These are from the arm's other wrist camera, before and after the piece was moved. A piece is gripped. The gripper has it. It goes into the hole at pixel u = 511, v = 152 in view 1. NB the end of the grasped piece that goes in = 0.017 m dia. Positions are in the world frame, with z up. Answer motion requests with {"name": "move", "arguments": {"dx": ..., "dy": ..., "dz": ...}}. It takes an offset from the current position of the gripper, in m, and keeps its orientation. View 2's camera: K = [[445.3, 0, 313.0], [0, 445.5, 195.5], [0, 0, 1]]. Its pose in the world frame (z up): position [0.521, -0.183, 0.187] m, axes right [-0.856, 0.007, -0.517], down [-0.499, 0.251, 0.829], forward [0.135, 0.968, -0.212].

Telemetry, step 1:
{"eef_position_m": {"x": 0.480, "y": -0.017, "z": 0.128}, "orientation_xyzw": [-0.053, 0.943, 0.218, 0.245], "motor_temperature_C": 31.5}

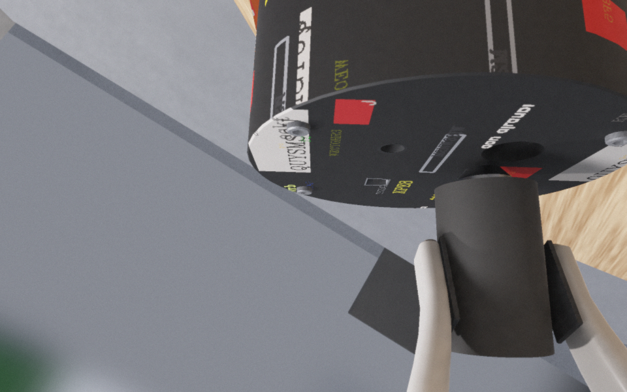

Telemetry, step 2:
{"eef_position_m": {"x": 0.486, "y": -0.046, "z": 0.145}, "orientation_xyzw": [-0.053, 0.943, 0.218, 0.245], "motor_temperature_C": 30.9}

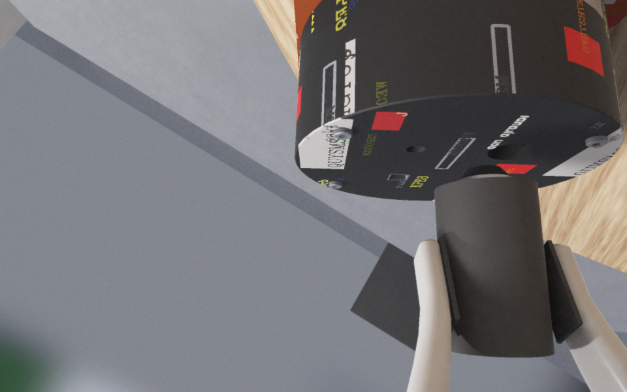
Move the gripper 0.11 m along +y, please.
{"name": "move", "arguments": {"dx": 0.000, "dy": 0.110, "dz": 0.000}}
